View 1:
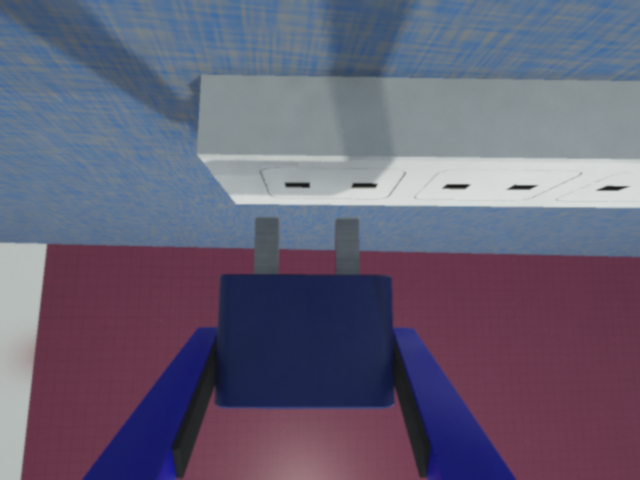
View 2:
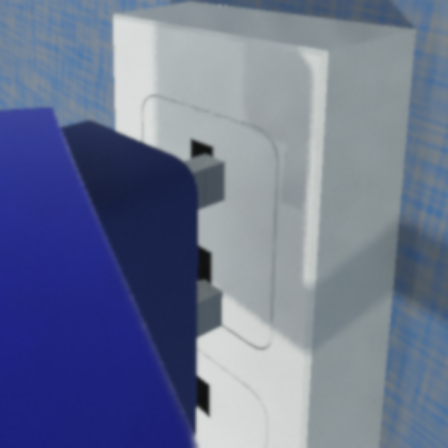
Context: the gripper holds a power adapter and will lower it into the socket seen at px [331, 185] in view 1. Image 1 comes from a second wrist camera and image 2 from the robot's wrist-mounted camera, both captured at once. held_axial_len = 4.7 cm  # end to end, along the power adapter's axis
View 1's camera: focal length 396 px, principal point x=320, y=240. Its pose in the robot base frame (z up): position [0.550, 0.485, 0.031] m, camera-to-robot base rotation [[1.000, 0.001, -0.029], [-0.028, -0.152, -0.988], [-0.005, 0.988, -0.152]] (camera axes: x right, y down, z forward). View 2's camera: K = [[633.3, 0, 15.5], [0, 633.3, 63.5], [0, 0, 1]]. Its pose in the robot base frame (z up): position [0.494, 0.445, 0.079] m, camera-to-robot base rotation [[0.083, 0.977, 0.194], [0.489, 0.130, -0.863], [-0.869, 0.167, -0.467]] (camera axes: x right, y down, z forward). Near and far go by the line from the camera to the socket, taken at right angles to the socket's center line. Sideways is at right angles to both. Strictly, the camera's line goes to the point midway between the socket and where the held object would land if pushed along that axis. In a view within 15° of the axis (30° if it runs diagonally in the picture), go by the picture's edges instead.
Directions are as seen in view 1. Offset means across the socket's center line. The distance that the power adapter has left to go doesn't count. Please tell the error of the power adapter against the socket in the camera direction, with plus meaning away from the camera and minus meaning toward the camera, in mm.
-18 mm
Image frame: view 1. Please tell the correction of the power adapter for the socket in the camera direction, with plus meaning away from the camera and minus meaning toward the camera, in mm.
+18 mm
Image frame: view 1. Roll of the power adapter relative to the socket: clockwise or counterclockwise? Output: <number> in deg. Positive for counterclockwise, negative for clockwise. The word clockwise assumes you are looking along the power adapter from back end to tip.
0
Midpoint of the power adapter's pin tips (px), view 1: x=307, y=218
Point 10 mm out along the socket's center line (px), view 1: x=331, y=215
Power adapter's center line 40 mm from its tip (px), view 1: x=305, y=367
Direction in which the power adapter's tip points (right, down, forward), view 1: [0.01, -0.99, 0.15]
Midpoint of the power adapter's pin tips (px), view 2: x=216, y=240
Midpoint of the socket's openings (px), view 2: x=201, y=214
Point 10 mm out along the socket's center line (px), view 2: x=162, y=229
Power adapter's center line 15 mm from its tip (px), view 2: x=143, y=270
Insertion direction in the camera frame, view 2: [0.87, -0.17, 0.47]
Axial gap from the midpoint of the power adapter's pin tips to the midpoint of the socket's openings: 15 mm
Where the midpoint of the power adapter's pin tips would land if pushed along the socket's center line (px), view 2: x=279, y=214
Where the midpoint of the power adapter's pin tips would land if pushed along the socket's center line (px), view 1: x=307, y=167
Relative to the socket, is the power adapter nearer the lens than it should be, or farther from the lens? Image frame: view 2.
Nearer
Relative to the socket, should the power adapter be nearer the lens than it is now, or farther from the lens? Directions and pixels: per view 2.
Farther
